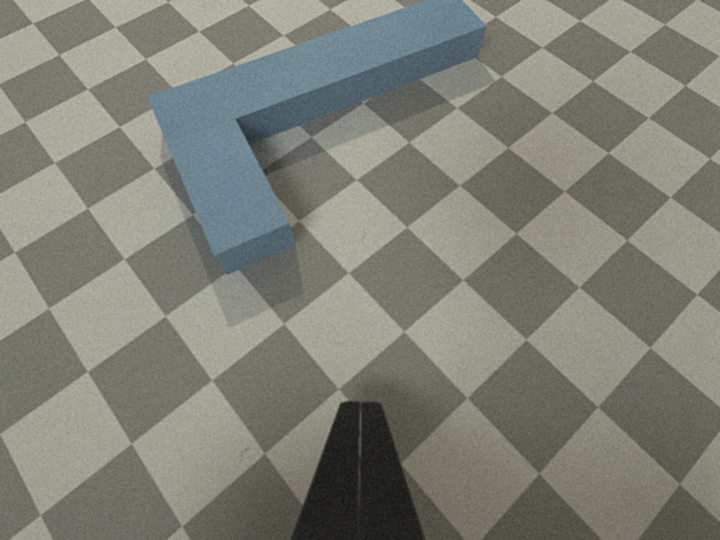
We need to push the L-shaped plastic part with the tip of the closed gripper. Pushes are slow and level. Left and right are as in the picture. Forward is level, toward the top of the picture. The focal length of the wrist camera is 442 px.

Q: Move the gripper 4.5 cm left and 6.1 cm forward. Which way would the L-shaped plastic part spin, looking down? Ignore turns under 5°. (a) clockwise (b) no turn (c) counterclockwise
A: a

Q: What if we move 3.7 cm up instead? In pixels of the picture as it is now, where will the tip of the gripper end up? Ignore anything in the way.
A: (361, 373)

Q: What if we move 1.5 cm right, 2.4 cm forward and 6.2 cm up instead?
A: (483, 136)

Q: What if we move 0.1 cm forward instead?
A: (360, 402)
